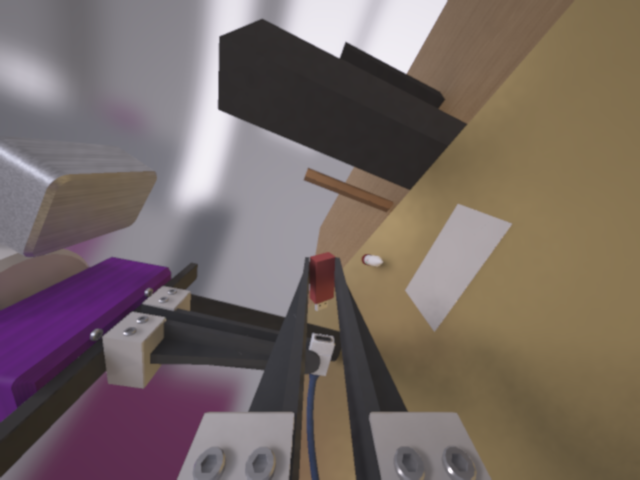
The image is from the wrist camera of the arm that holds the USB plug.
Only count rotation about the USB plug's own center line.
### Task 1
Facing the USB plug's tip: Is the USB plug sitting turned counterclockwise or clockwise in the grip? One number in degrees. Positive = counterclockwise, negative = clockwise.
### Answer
-30
